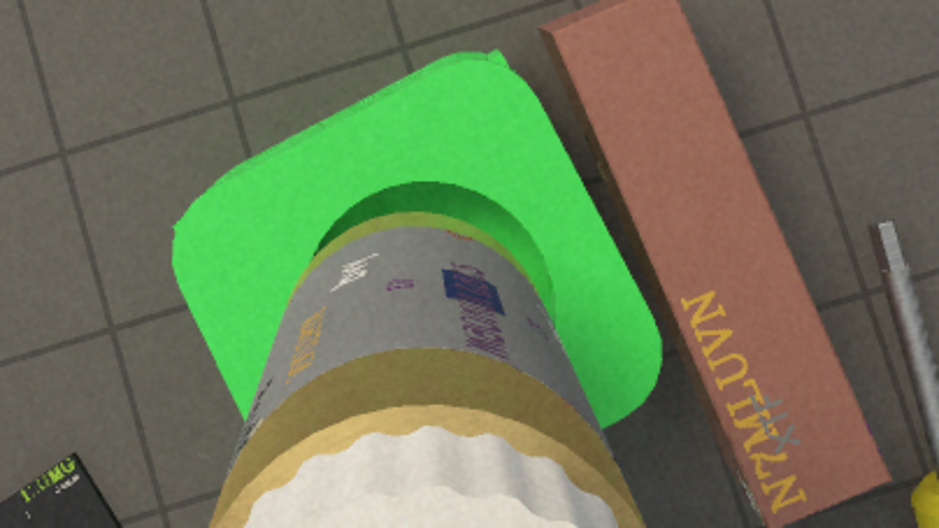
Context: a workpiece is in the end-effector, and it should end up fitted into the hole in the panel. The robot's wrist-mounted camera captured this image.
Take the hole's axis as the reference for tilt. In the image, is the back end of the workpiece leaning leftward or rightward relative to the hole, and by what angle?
Rightward, 2°
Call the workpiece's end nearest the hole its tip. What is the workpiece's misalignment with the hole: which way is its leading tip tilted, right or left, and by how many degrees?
Left, 2 degrees
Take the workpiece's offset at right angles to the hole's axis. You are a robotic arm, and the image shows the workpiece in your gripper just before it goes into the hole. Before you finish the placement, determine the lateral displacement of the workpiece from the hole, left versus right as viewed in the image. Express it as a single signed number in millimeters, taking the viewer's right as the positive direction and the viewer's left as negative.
-2.0 mm
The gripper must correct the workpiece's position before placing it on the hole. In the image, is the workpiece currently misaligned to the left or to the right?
To the left
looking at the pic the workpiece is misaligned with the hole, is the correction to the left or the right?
to the right
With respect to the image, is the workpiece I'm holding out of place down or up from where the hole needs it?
up
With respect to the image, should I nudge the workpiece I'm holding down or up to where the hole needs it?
down
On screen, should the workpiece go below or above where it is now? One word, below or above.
below
